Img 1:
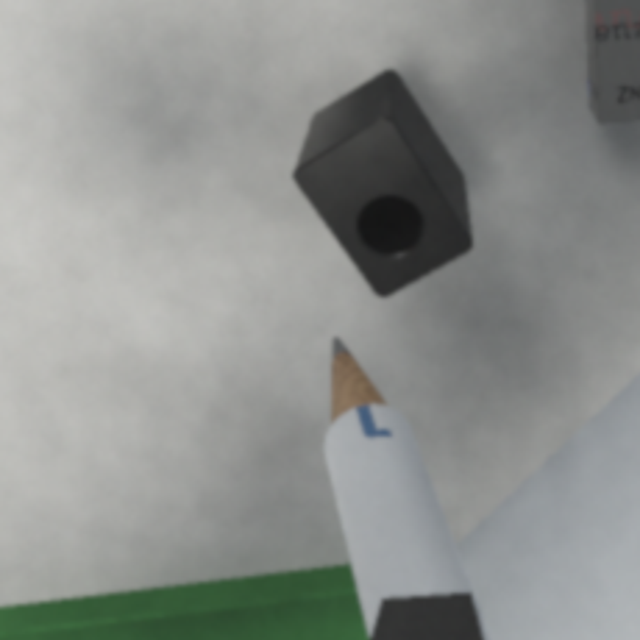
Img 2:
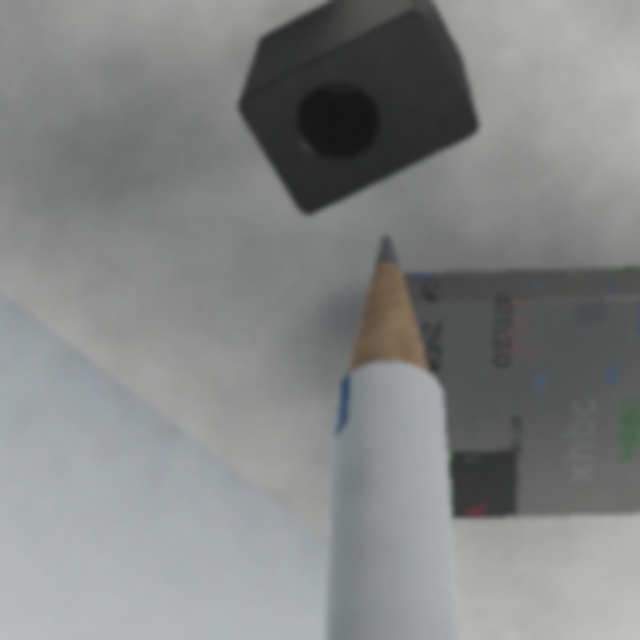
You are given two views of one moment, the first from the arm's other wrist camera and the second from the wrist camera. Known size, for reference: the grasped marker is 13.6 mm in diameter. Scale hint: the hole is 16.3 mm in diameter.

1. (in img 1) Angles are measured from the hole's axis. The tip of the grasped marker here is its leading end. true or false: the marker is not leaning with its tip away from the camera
false
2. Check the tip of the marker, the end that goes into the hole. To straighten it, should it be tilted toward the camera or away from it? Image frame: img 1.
Toward the camera
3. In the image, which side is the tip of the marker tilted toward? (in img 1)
Left
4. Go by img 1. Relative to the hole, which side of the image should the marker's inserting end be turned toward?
Right
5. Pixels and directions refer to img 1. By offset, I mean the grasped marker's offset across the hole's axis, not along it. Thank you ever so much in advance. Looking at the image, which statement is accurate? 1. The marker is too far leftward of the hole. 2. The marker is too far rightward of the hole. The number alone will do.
1
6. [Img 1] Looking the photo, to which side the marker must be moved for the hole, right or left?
Right
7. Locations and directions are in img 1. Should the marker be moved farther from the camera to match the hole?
Yes
